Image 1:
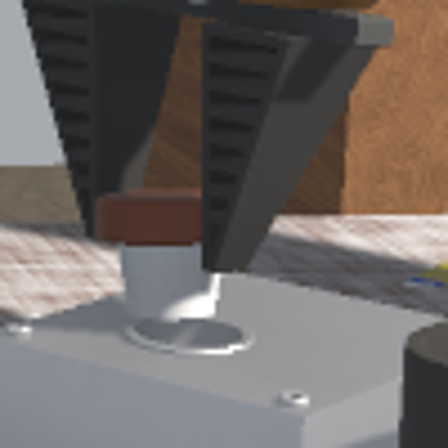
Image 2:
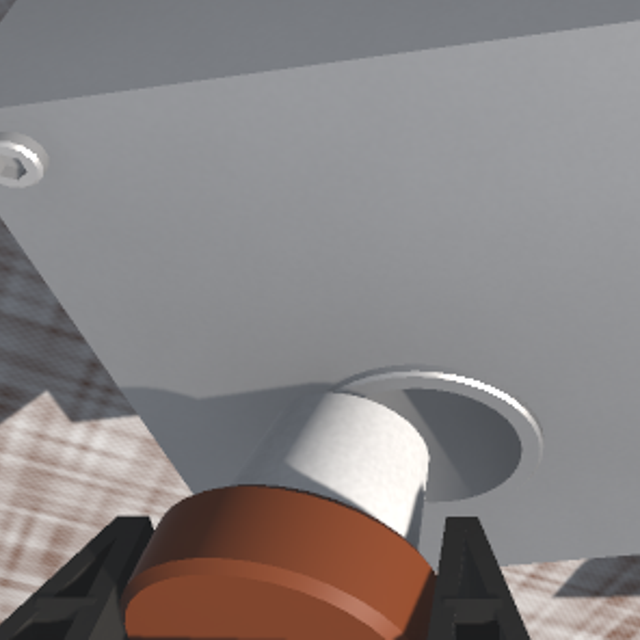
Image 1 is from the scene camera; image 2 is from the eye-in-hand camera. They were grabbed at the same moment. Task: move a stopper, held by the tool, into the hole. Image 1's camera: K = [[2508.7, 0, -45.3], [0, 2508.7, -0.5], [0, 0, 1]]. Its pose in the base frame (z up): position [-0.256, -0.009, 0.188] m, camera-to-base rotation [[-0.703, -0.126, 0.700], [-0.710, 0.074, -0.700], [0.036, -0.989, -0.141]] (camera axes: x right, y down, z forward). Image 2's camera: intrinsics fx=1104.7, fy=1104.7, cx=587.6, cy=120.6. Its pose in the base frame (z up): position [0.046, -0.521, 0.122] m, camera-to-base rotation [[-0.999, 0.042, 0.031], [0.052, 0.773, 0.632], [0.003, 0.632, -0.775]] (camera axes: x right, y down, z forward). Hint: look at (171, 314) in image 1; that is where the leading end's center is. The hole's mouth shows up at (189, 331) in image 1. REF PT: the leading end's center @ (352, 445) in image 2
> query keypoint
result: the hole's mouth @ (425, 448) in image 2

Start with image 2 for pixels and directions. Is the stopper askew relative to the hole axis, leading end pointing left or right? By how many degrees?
Right, 9 degrees

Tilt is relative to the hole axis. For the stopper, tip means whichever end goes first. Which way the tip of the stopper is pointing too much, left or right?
It points too much to the right.

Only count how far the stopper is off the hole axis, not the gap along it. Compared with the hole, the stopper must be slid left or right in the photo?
Right

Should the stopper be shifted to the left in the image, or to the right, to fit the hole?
It should be shifted to the right.
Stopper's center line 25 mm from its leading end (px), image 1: (168, 197)
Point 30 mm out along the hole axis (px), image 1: (196, 192)
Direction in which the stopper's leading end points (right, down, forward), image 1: [0.03, 1.00, 0.00]
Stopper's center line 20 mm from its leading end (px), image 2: (289, 607)
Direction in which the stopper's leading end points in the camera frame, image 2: [0.15, -0.59, 0.80]
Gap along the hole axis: 0.0016 m
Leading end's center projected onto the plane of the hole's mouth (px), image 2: (354, 433)
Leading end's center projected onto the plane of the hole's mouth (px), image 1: (171, 321)

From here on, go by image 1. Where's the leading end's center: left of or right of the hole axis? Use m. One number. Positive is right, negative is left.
-0.0039

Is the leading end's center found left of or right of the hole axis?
Left
